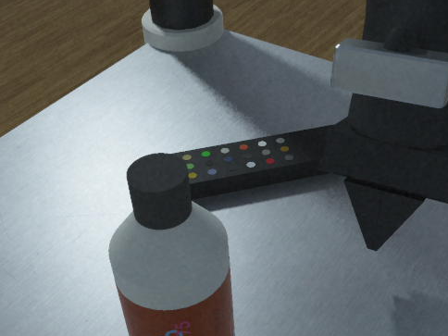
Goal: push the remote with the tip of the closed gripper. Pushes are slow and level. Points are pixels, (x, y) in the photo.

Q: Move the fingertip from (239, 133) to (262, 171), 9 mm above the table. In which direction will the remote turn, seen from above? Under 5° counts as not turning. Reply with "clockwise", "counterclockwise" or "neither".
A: counterclockwise
